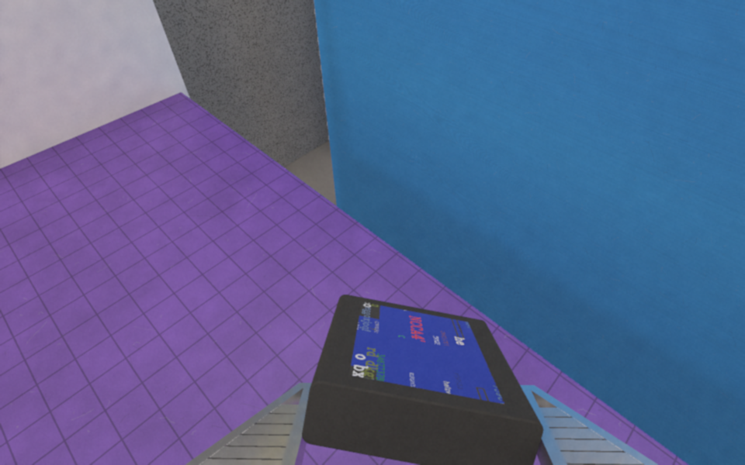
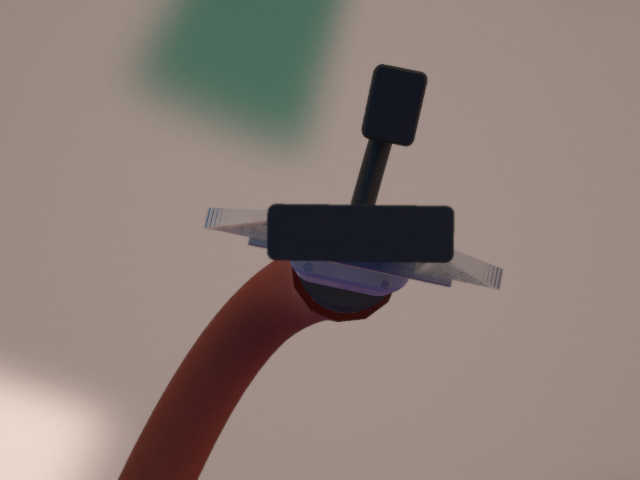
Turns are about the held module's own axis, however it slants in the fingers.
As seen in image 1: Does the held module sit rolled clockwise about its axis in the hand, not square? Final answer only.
Yes

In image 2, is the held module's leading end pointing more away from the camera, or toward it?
Toward

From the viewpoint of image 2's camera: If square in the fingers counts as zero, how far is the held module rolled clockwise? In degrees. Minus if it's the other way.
-11
